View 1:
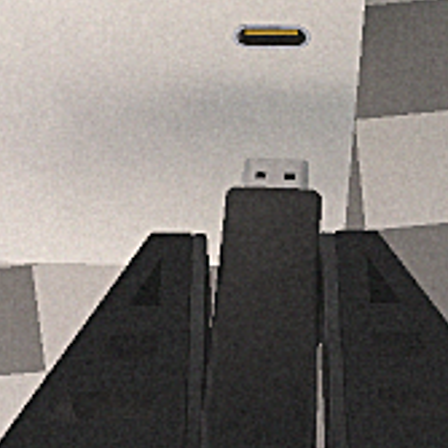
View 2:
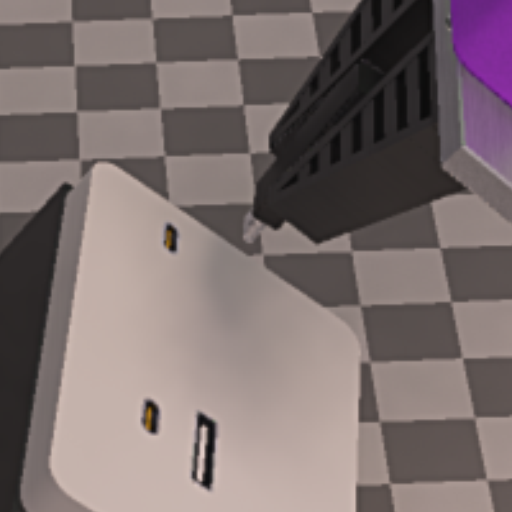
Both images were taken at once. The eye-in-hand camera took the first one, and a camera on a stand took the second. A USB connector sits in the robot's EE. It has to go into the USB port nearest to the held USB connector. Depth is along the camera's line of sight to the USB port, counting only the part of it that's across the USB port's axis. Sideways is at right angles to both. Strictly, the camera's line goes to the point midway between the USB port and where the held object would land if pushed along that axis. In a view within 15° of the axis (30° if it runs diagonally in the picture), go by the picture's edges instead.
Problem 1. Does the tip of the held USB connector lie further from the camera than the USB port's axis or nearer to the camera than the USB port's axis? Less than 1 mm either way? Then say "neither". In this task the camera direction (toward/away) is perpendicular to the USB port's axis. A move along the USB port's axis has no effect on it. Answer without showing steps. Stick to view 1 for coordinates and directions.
further
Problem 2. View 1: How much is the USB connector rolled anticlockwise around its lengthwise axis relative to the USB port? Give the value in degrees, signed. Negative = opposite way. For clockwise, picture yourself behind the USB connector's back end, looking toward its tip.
1
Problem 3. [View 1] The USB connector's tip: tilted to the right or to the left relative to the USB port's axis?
right
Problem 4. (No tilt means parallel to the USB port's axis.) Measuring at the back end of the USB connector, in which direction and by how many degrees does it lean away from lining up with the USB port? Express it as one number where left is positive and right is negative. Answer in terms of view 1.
+2°
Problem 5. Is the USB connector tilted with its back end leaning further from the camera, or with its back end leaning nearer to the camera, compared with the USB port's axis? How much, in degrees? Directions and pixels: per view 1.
nearer, 6 degrees
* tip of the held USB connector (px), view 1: (276, 163)
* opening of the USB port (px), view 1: (271, 37)
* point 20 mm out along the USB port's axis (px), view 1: (269, 160)
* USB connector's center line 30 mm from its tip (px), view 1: (263, 367)
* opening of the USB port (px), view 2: (170, 238)
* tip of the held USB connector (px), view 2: (247, 230)
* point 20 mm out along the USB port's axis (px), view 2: (230, 175)
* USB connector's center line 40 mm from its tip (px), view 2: (357, 97)
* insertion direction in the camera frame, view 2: [-0.59, 0.50, 0.63]
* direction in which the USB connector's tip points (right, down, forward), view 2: [-0.51, 0.51, 0.69]
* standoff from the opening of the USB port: 11 mm
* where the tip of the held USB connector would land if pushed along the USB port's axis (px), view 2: (214, 264)
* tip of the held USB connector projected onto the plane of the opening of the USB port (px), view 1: (277, 97)
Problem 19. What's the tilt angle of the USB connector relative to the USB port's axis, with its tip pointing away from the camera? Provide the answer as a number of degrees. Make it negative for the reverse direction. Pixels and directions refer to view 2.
4
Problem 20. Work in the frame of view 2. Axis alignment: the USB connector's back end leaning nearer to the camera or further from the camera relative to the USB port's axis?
nearer
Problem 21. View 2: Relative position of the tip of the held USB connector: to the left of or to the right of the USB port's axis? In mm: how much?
right, 10 mm
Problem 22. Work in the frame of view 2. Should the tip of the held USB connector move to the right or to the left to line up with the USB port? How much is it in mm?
left, 10 mm
